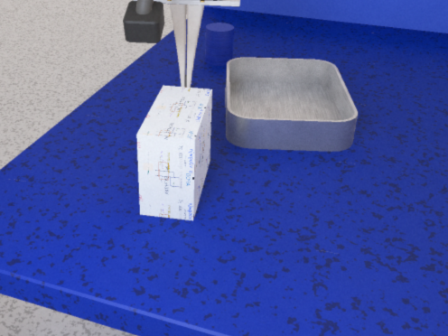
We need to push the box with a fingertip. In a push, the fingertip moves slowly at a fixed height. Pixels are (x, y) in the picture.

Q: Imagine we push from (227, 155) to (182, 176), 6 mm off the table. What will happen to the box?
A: It slides, and turns counterclockwise by about 30° (seen from above).
